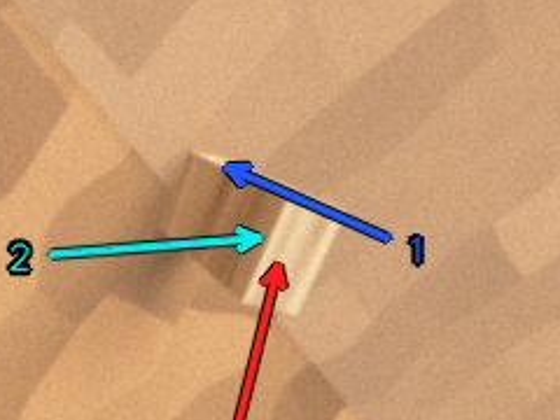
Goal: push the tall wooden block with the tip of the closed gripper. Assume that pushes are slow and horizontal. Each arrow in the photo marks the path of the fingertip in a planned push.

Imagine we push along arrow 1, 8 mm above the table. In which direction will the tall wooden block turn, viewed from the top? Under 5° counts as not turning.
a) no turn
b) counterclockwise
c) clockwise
b
